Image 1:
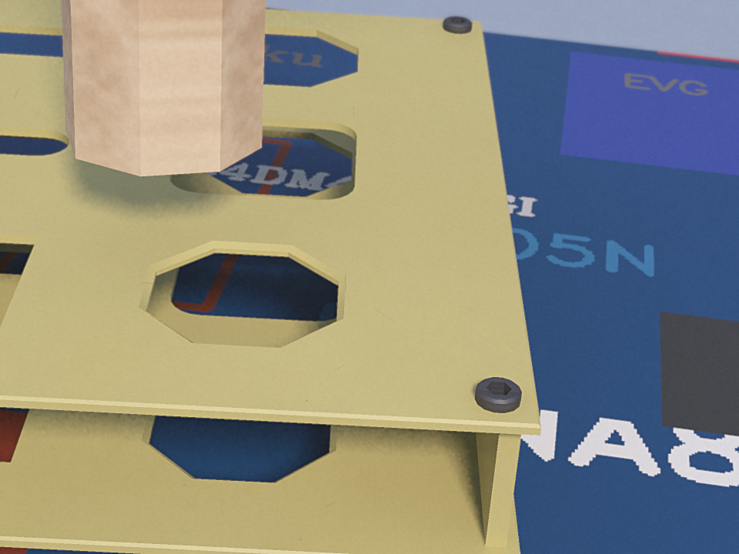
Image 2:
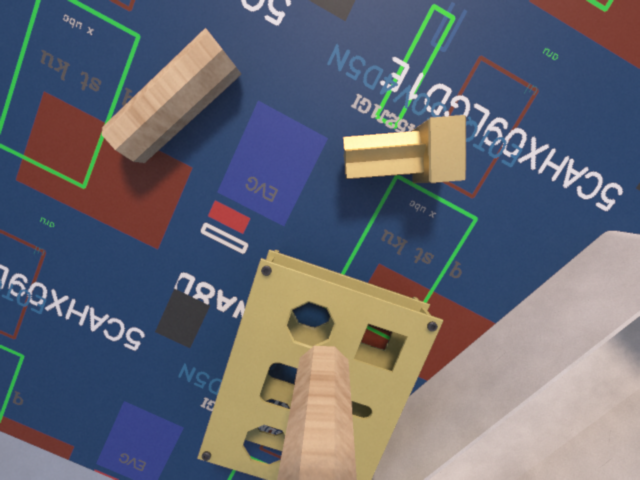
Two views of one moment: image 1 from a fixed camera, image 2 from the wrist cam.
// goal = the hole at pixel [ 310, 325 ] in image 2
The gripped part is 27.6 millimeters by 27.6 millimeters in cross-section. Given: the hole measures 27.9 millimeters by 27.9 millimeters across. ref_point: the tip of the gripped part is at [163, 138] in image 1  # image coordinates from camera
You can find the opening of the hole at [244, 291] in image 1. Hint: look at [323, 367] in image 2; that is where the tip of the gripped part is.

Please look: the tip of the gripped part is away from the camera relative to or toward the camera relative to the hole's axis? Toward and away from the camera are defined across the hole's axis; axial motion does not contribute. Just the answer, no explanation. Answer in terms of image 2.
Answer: Away
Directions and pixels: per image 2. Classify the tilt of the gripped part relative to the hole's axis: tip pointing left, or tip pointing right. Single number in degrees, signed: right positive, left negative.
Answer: 0.9
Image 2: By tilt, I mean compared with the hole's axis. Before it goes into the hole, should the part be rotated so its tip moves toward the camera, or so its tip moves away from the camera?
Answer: It should be rotated so its tip moves away from the camera.
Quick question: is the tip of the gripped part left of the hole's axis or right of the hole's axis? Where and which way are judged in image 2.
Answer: Right
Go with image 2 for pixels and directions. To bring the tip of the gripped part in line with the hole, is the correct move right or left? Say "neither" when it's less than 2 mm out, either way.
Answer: Left
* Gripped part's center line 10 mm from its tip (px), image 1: [163, 75]
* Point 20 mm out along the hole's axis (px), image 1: [247, 171]
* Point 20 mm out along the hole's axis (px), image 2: [308, 342]
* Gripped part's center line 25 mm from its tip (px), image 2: [321, 402]
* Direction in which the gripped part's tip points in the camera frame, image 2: [0.03, -0.24, 0.97]
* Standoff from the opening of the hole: 18.3 mm
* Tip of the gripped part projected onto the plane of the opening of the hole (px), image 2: [324, 349]
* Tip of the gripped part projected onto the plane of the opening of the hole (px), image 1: [164, 245]
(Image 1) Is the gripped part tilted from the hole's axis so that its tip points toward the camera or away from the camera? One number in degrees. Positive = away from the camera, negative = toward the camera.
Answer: -3.8
